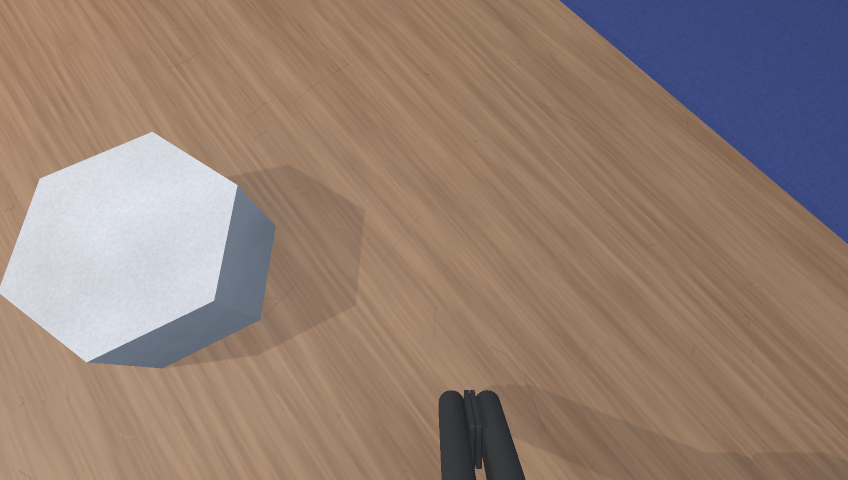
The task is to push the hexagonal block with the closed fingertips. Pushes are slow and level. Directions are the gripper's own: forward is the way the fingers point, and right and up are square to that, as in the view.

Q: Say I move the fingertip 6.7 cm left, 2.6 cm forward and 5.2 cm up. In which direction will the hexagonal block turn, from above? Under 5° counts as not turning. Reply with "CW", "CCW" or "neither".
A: CCW

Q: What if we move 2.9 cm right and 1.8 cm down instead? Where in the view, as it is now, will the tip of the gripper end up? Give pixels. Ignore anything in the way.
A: (582, 474)
